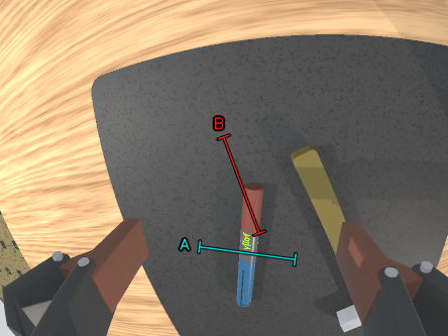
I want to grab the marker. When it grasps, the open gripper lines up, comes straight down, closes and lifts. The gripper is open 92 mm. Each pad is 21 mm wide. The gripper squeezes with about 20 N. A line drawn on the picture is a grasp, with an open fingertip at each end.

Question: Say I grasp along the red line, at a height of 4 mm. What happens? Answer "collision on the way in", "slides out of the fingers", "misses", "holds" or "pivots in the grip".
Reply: collision on the way in
